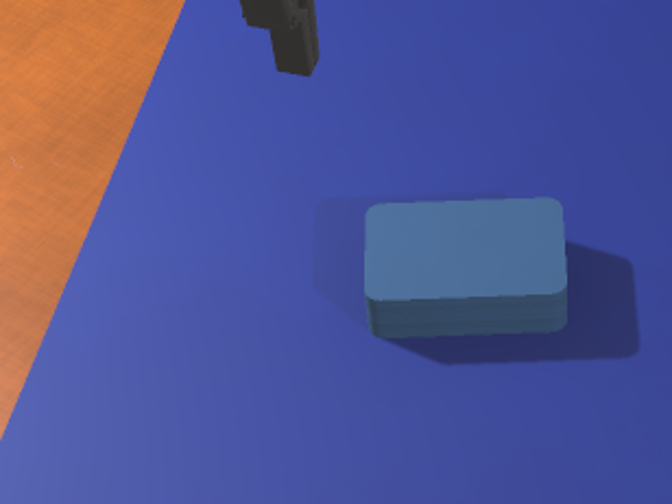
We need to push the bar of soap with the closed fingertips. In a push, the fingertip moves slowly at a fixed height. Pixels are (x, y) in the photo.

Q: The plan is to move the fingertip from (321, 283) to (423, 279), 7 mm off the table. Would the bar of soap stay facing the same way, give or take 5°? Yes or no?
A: Yes
